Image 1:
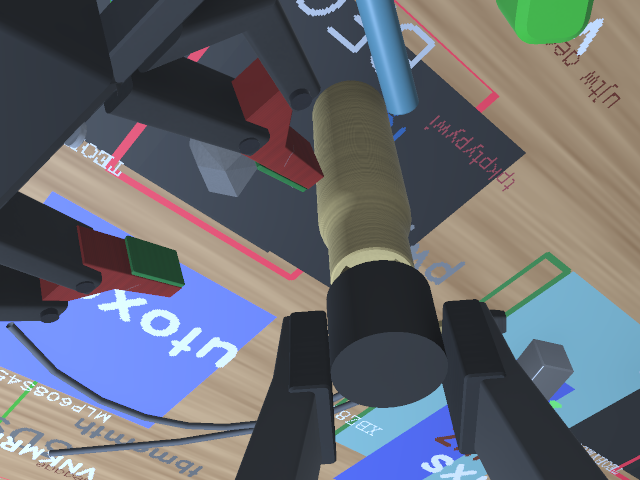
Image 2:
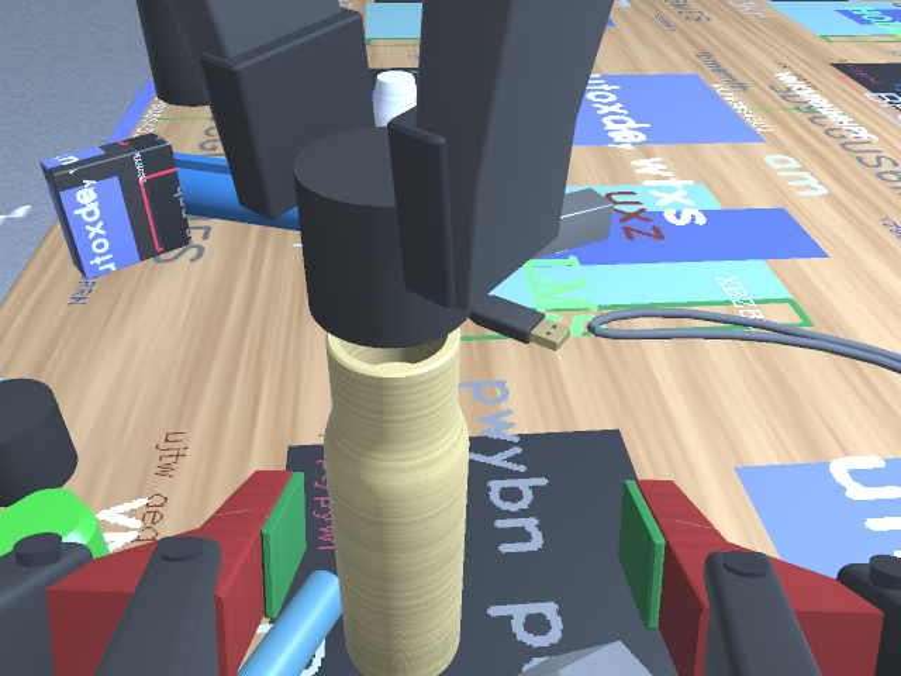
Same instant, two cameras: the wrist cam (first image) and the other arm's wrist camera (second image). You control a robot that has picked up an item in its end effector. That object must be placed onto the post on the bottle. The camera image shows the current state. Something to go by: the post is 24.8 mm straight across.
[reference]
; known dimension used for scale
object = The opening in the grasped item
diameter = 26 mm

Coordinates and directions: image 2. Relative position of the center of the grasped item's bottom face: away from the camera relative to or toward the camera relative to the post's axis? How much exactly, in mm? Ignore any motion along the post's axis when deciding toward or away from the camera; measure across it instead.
Away, 1 mm
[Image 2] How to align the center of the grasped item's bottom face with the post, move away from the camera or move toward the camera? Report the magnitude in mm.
Toward, 1 mm
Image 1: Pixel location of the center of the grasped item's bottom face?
(378, 298)
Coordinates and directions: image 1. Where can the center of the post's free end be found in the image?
(373, 280)
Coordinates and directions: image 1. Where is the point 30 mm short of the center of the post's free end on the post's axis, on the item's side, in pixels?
(385, 361)
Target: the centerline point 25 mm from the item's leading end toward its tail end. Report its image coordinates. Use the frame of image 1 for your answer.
(388, 368)
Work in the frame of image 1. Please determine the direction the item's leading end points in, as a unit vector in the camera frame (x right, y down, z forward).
[-0.04, -0.63, 0.77]
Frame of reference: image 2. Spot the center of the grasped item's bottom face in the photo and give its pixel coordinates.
(391, 298)
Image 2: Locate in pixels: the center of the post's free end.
(393, 331)
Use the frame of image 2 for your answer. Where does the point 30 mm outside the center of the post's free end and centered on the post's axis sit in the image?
(388, 182)
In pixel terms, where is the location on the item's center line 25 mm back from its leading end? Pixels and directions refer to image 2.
(387, 169)
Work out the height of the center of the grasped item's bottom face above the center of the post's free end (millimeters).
7 mm
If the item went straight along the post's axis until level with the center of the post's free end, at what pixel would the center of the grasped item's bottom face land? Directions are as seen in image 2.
(392, 328)
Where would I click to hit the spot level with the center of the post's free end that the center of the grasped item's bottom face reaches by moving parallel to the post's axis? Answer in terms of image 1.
(376, 282)
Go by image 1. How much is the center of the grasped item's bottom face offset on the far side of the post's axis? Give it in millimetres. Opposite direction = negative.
+1
